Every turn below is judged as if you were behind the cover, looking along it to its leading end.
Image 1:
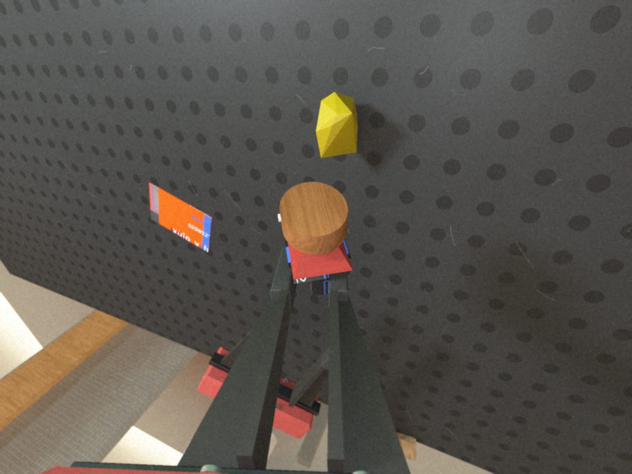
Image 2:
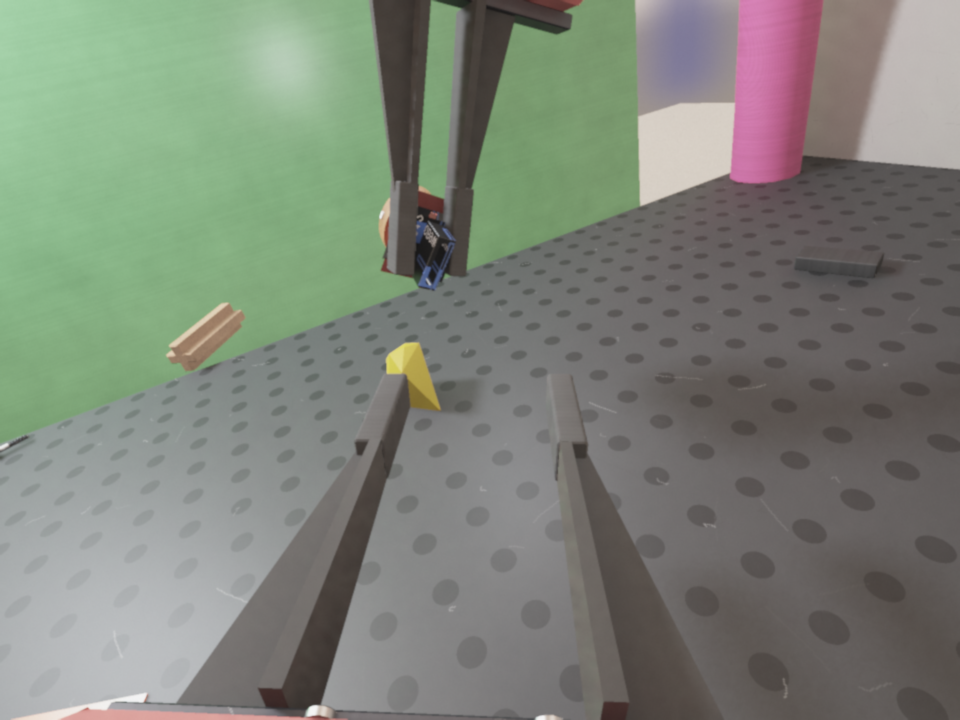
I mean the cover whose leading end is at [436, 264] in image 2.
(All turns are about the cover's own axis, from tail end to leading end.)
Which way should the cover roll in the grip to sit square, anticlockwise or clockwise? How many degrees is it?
clockwise, 12 degrees
